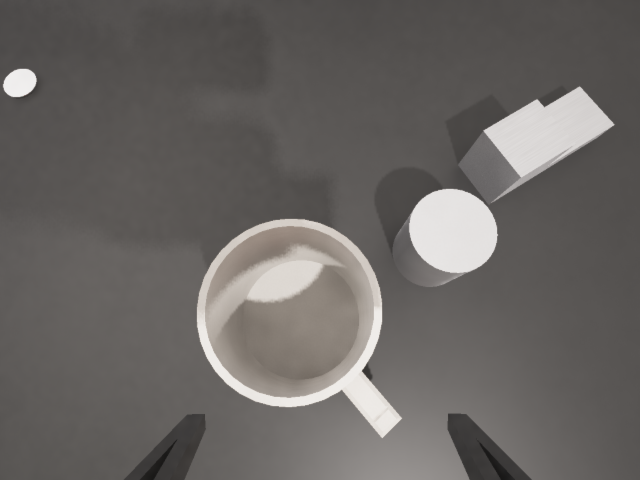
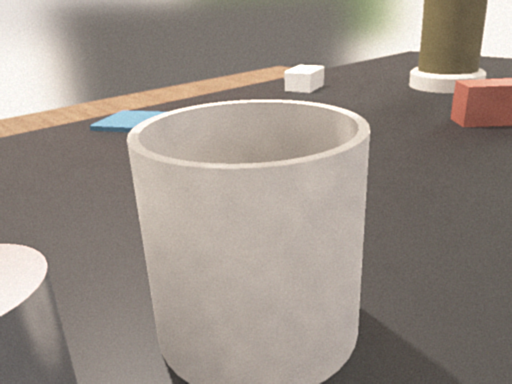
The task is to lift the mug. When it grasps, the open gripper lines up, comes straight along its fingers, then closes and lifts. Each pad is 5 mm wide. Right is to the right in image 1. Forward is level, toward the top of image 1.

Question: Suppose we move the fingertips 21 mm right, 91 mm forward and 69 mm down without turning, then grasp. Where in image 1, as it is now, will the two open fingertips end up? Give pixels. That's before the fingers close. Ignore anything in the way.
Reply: [300, 197] and [431, 196]

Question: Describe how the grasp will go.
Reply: The fingers miss it, and close on air.
